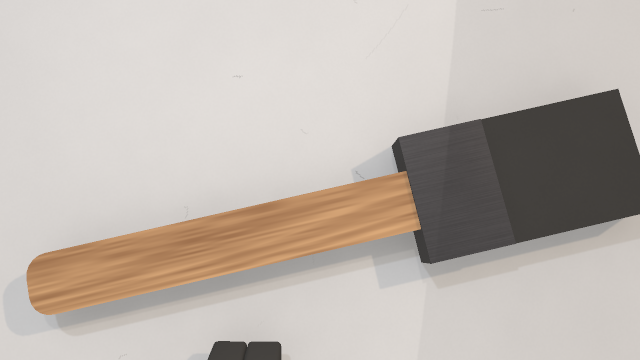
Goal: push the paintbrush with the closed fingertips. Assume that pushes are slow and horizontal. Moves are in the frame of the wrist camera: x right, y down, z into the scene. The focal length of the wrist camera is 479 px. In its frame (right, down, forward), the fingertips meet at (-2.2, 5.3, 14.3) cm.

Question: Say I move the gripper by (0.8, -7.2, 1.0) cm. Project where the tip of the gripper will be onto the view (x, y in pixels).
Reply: (276, 119)

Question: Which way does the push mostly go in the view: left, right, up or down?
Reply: up

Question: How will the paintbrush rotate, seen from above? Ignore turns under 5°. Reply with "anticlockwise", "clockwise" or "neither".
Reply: clockwise
